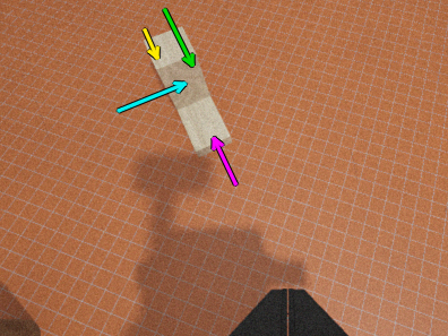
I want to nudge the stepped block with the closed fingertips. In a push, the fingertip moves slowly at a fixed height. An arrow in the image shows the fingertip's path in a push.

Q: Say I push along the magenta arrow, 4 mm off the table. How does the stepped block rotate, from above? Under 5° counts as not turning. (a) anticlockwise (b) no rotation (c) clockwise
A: b
